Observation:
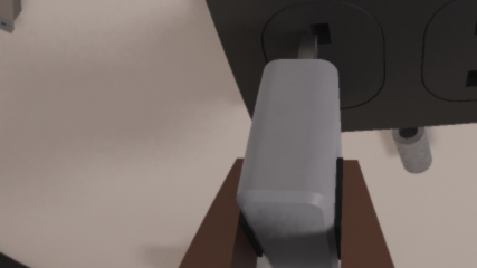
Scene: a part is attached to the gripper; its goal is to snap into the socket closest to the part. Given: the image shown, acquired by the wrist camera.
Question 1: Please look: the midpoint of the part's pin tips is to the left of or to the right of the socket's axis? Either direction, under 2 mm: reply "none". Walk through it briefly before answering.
Leading end at [313, 72], socket at [325, 62]
Gap along the axis ≈ 3.5 mm
Pushed straight in, it lands at [313, 64]
Its miss has a component of 11.6 px to the left
Scale that way ≈ 3.35 px/mm
Offset = 11.6 / 3.35 = 3.5 mm
Answer: left
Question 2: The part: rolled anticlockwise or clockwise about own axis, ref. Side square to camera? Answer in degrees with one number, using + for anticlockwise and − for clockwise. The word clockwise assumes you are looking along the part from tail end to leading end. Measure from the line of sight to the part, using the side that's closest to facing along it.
9
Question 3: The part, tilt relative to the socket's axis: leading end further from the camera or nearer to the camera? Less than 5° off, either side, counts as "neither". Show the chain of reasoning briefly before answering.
Leading end at [313, 72]
50 mm back along its center line: [296, 230]
If it were straight, that would be at [303, 234]
The difference has a component of 2.7 px nearer to the camera
At about 1.75 px/mm, that's 2.7 / 1.75 = 1.5 mm
Its tail end leans asin(1.5 / 50) = 2° that way, so its leading end points further from the camera
Answer: neither
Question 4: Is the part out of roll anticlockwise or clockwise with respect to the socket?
clockwise
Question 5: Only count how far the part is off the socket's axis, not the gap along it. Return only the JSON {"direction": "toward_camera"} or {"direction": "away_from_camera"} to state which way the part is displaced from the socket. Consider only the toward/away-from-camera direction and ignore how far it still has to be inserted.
{"direction": "away_from_camera"}
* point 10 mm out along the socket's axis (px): [324, 87]
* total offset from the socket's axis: 3.6 mm
